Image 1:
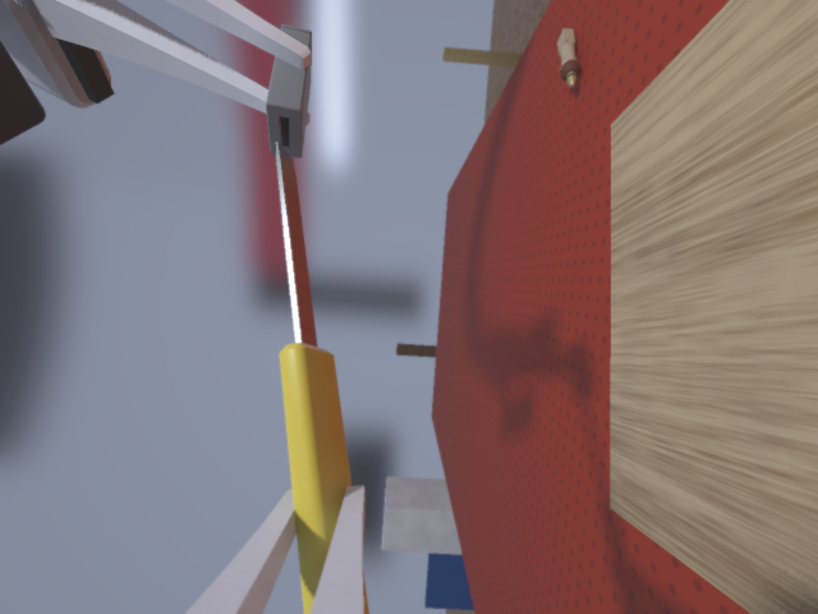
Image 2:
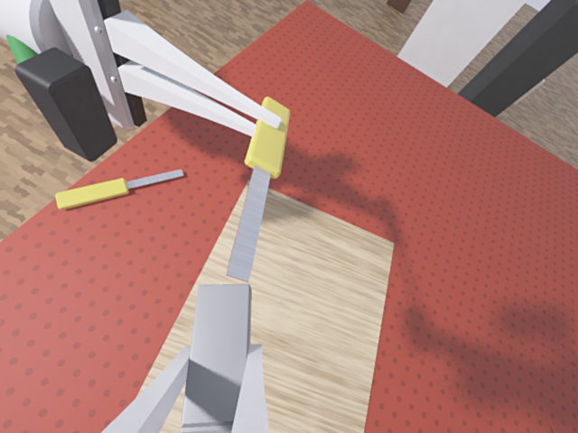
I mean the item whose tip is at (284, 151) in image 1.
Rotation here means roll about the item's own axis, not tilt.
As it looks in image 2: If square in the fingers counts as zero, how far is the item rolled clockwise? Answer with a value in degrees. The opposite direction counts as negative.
15.1
